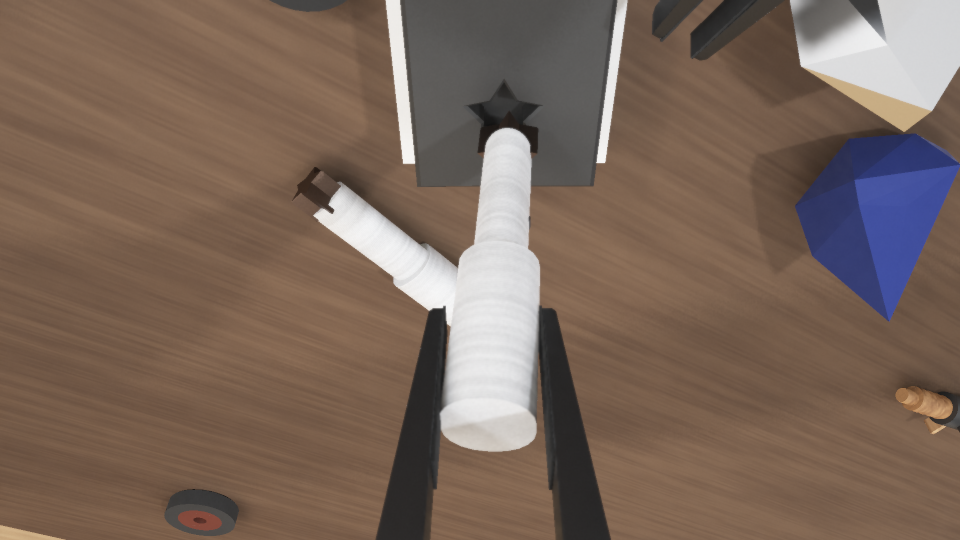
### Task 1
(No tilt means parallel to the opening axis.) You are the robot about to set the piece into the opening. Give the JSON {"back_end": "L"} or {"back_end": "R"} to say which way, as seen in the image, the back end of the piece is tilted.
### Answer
{"back_end": "L"}
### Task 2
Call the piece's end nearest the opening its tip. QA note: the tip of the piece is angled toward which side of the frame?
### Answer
Right
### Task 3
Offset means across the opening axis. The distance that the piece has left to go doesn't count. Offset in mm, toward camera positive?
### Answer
-3.1 mm
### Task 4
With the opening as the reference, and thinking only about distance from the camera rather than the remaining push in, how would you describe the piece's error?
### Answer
Further from the camera than the target
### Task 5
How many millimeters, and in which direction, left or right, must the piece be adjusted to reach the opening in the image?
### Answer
1.6 mm, left
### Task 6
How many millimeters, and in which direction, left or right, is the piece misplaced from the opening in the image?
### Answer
1.6 mm, right
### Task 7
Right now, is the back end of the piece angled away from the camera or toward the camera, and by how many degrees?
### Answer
Away from the camera, 4.2 degrees
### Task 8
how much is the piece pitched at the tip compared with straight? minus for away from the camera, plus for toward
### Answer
+4.2°
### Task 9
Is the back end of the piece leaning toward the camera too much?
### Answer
No
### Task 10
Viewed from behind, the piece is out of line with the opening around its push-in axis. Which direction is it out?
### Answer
Counterclockwise
